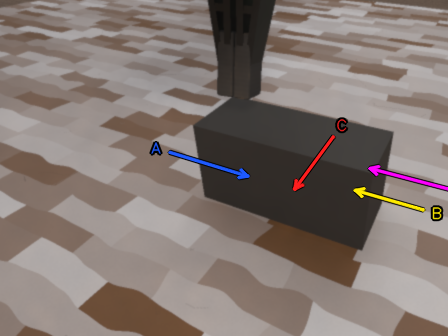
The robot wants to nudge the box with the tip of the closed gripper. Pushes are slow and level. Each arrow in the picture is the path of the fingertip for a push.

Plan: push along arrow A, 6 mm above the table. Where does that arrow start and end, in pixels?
From [169, 152] to [247, 176]

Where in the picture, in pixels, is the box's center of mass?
[292, 166]

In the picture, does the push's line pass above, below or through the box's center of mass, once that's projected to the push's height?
Through it

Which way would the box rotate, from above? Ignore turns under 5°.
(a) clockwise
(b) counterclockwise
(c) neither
c
